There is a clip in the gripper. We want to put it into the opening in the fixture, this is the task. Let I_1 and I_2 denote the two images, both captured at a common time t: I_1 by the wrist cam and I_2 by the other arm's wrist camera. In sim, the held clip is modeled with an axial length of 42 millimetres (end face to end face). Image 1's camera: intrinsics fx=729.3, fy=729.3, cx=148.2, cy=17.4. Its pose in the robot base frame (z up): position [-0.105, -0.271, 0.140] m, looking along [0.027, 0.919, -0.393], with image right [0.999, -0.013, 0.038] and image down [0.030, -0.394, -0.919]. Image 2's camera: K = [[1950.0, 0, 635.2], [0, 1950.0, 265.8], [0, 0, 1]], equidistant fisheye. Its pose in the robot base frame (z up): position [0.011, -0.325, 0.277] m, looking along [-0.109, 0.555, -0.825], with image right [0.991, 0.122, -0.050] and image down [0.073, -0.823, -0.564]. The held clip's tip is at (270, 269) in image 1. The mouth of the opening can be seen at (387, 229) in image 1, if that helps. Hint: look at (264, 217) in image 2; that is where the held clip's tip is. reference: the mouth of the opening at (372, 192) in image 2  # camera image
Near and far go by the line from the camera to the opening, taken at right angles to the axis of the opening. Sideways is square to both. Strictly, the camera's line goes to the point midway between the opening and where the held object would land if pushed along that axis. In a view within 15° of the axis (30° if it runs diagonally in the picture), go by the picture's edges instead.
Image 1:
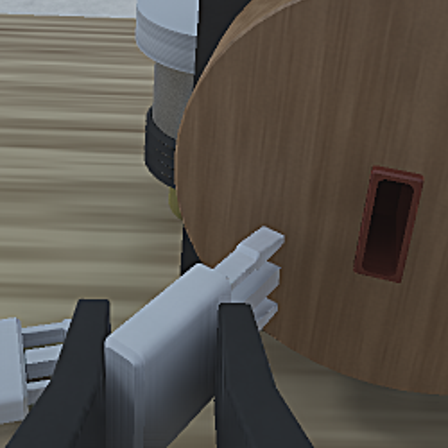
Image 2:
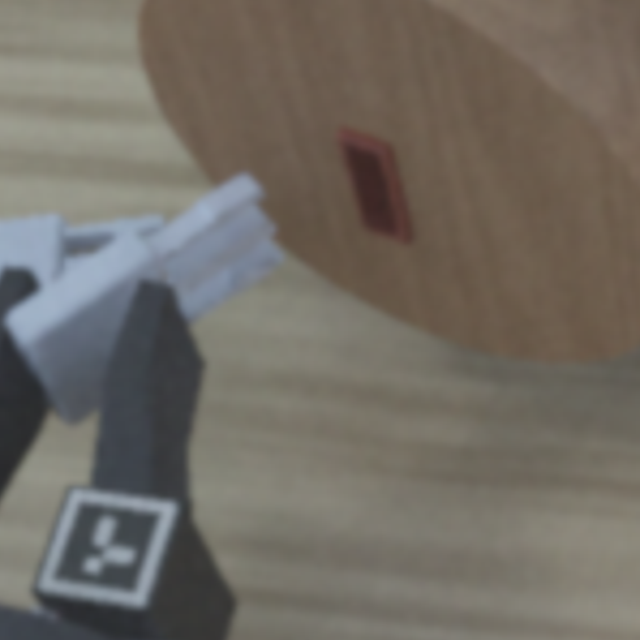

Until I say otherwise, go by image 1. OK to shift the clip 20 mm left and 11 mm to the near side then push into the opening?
Not yet. That move goes the wrong way. Swing the clip's back end 22 deg right and 3 deg to the far side, pivoting on its leading end. Roll it 3 deg clockwise, as seen from its back end. Move the clip 20 mm right and 11 mm to the near side. Then push it straight in.
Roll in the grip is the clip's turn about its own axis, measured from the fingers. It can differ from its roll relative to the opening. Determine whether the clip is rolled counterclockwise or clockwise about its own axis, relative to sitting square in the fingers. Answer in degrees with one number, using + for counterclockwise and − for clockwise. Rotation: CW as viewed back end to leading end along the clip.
-1
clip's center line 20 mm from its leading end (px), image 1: (208, 327)
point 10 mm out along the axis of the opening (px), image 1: (386, 266)
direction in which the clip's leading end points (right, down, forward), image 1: [0.64, -0.24, 0.73]
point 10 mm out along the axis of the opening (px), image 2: (338, 244)
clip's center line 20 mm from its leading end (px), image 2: (158, 291)
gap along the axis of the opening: 4 mm
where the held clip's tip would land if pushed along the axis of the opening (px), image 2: (277, 199)
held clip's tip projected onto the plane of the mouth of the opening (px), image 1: (273, 256)
